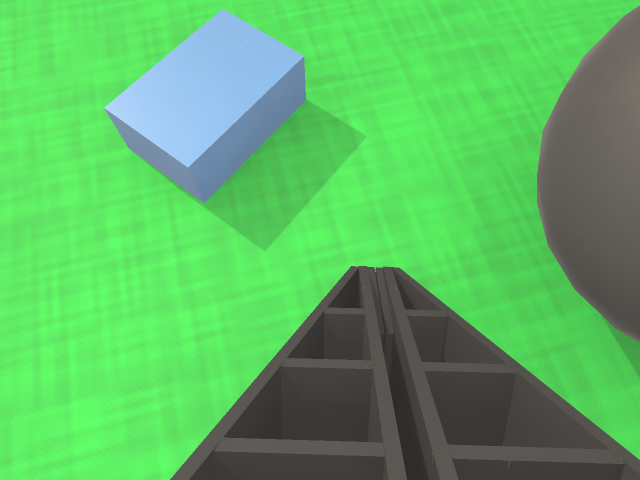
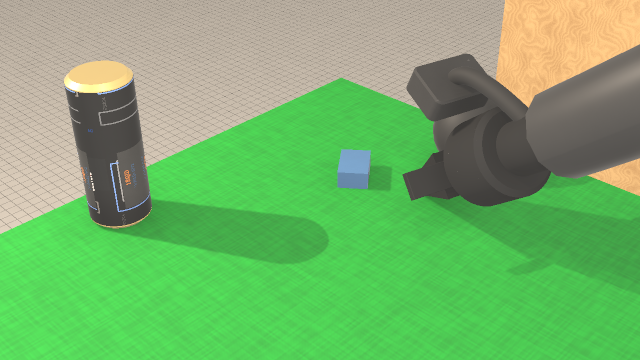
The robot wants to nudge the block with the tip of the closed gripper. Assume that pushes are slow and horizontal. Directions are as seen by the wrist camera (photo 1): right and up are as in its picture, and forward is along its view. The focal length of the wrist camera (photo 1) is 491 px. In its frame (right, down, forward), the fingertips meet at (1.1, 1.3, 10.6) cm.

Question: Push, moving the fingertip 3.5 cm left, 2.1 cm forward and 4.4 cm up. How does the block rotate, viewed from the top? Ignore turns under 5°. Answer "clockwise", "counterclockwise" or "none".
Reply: none

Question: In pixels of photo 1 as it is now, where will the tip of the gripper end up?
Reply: (227, 120)

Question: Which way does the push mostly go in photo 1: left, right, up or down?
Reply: up

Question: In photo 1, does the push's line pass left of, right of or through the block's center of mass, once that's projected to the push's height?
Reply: Through it

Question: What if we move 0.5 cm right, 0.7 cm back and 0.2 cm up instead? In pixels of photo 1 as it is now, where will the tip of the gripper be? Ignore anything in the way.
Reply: (400, 297)

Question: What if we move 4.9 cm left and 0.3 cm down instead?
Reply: (148, 317)
